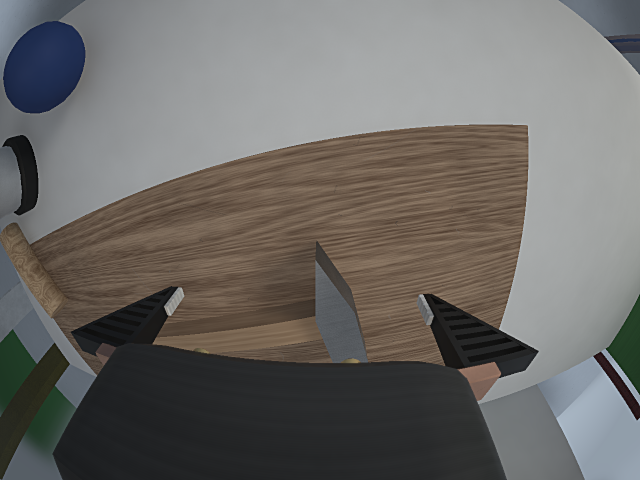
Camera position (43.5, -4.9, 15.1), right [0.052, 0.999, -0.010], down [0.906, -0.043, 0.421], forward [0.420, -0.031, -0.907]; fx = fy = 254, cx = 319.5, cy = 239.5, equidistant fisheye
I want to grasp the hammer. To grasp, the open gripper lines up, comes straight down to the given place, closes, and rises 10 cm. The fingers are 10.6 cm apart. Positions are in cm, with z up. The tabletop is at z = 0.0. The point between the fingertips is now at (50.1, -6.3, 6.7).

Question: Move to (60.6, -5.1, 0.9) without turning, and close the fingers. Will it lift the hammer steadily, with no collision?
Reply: No.

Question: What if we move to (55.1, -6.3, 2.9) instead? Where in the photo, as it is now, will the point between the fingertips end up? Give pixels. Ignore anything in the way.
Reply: (309, 323)

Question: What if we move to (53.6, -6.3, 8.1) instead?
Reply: (301, 375)
